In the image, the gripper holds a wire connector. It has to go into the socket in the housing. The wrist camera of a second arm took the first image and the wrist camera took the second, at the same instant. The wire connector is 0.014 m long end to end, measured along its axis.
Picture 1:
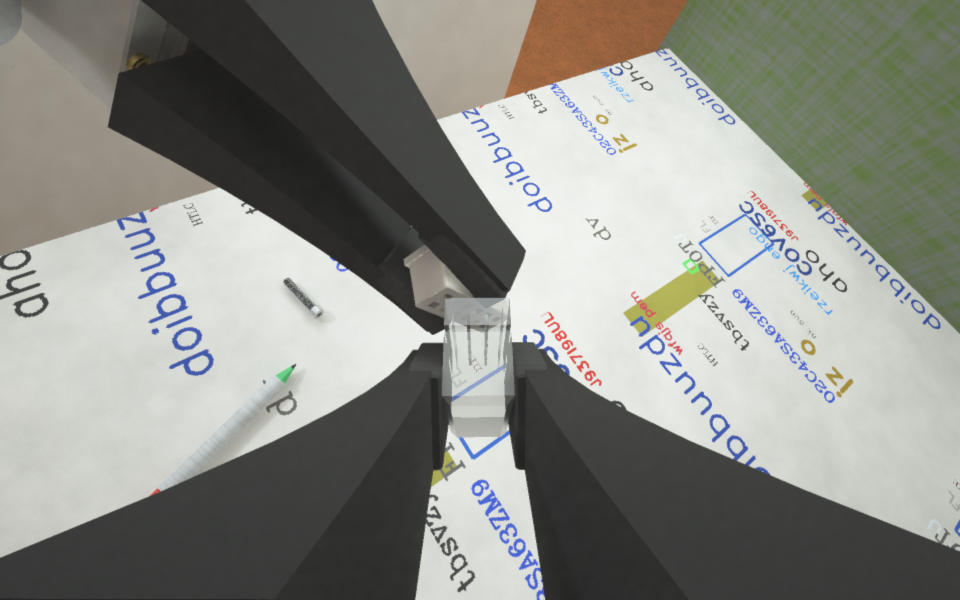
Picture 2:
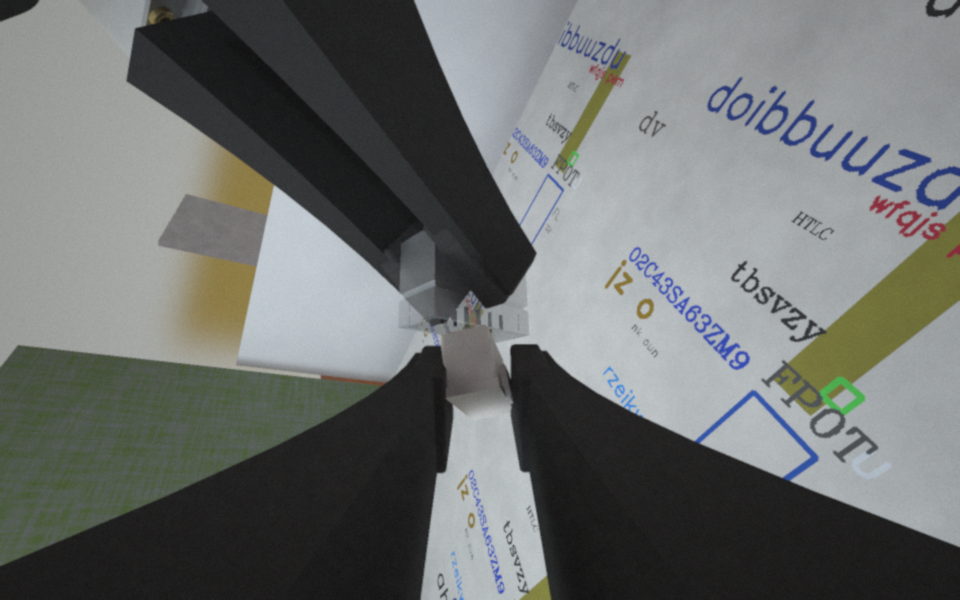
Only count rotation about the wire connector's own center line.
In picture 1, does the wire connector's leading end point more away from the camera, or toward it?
Toward
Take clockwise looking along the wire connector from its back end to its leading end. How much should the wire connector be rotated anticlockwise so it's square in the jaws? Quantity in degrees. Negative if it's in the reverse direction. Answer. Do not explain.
-10
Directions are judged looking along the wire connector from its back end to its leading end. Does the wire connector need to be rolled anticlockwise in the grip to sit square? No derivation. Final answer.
No
